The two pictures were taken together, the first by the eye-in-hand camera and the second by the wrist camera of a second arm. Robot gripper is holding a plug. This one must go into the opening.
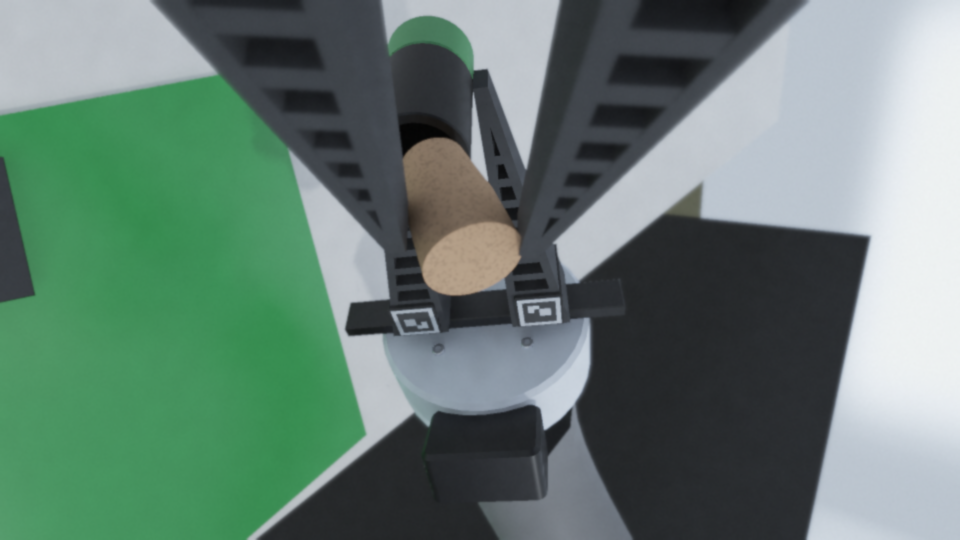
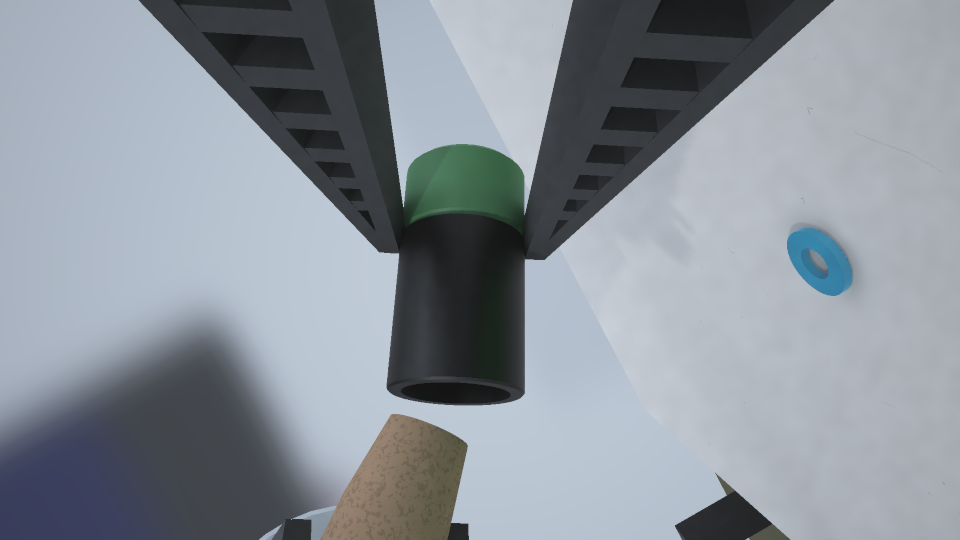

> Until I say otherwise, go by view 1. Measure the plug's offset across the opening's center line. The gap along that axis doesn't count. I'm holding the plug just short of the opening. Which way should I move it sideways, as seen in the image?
Left.
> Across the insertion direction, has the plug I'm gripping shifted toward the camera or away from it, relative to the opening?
It has shifted toward the camera.
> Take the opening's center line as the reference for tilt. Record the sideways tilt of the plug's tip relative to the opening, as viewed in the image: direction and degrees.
Left, 19°
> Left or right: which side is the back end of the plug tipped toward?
Right
